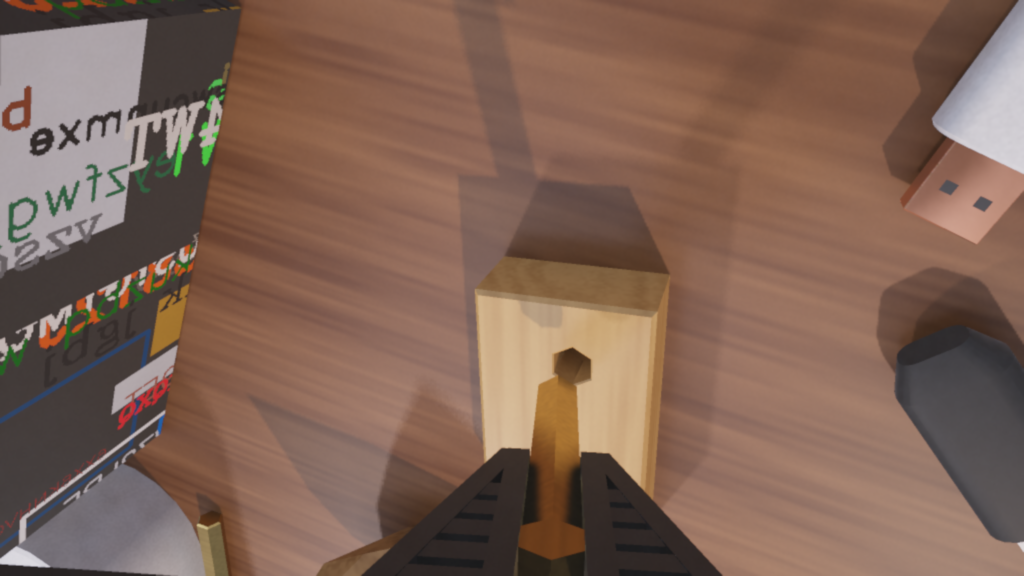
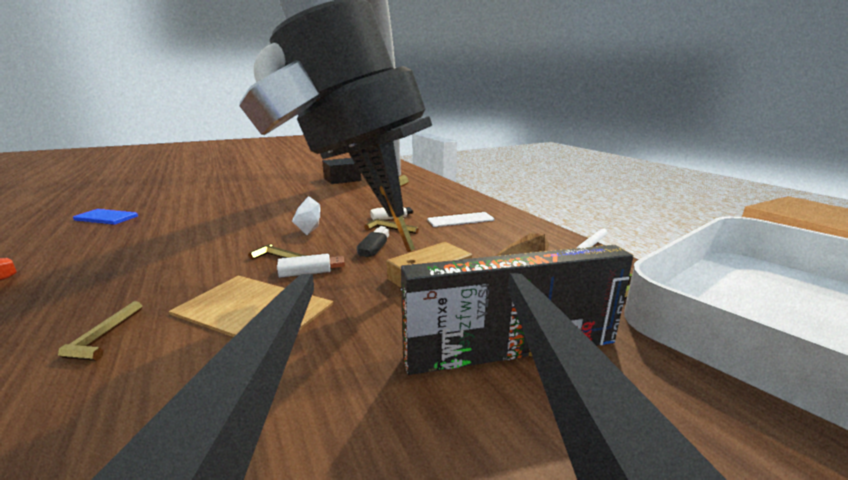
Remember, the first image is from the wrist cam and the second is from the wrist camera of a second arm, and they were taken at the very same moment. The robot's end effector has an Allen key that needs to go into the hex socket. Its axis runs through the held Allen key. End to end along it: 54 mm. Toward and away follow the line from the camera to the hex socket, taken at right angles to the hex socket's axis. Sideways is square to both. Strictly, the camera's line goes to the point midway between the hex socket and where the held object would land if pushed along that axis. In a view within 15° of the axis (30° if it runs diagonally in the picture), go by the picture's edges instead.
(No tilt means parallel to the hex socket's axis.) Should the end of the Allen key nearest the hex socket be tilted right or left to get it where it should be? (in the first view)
right
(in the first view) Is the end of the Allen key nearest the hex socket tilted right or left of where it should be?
left
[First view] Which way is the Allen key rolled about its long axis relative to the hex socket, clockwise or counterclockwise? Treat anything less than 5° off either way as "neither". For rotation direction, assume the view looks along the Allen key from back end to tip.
neither
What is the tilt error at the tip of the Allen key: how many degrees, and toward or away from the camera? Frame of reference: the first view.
18° away from the camera
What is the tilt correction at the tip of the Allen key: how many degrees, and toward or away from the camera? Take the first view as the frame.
18° toward the camera
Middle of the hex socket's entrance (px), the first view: (571, 367)
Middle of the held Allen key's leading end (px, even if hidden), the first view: (557, 395)
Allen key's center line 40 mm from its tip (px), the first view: (552, 518)
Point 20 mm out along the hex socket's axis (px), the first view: (539, 431)
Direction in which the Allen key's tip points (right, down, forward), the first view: [0.08, -0.21, 0.98]
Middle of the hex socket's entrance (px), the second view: (411, 261)
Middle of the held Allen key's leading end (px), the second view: (411, 250)
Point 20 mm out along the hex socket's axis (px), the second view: (410, 237)
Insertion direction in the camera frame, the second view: [0.00, 0.93, 0.38]
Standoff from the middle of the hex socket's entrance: 9.4 mm
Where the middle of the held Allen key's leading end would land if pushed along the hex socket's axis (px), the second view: (411, 261)
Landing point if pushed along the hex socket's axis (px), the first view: (571, 366)
